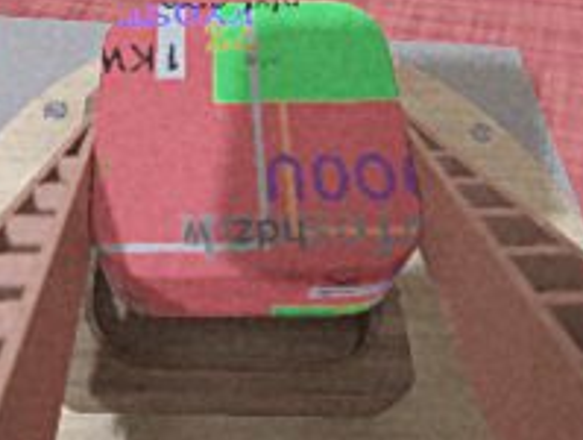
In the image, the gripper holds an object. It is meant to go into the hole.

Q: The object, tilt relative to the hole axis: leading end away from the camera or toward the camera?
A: away
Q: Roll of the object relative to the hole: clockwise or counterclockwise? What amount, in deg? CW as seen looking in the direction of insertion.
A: counterclockwise, 1°
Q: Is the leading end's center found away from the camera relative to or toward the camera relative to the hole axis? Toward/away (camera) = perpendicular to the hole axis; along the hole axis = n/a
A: away
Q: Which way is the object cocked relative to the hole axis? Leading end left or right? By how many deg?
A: right, 5°
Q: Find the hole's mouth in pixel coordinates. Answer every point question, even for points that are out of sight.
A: [232, 220]
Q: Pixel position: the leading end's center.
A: [244, 177]
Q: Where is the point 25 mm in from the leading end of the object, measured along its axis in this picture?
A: [249, 119]
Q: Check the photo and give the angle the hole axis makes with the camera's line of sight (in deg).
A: 26°
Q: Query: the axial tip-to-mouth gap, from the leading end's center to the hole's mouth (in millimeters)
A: 18.7 mm
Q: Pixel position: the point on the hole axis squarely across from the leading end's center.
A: [243, 182]
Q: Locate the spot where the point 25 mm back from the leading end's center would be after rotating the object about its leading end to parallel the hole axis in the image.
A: [263, 113]
